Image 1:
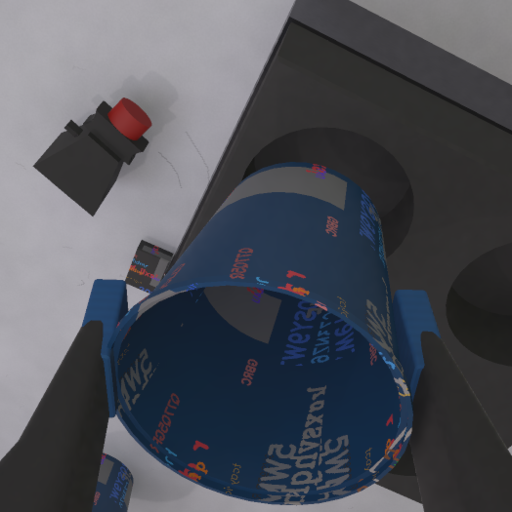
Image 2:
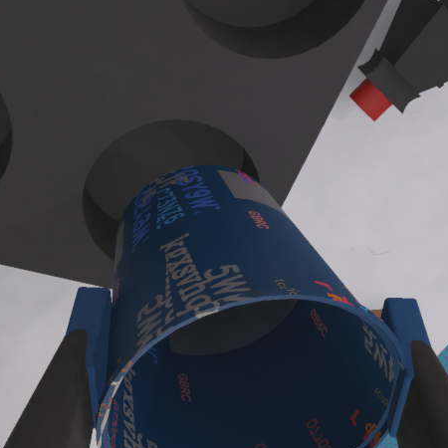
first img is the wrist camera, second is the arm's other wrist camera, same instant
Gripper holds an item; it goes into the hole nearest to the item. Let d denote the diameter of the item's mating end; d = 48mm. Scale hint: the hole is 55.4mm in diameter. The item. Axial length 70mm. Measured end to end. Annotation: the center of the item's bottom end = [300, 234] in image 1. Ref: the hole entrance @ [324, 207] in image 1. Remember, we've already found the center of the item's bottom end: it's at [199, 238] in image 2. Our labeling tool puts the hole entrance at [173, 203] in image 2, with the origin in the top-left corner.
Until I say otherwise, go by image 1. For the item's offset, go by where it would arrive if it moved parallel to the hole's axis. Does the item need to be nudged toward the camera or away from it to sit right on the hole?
Away from it
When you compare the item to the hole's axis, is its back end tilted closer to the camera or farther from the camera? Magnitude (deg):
1 deg closer
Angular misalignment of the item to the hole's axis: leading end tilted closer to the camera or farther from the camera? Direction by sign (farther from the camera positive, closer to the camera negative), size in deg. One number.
1
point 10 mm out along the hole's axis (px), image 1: [321, 224]
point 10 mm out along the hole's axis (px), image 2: [177, 220]
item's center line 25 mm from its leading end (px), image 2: [216, 291]
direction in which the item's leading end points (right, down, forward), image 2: [-0.21, -0.61, 0.76]
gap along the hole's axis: 18.5 mm
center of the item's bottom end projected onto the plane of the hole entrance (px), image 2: [190, 206]
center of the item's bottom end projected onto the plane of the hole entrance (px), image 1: [307, 201]
